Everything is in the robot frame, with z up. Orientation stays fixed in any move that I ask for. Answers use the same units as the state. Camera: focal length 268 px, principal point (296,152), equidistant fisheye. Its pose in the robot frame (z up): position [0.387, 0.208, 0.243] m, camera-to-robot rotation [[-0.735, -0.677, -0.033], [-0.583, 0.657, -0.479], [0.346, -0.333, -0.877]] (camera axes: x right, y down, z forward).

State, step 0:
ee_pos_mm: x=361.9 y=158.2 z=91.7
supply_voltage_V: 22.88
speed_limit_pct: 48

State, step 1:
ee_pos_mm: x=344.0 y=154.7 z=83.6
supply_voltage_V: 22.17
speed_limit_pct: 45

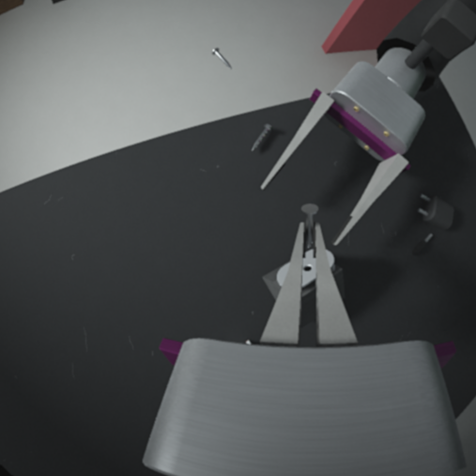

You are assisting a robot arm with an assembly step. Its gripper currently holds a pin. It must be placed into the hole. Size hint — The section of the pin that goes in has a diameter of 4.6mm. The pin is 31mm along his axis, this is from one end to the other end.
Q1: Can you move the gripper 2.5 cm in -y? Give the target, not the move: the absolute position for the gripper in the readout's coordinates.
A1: x=344.0 y=129.7 z=83.6
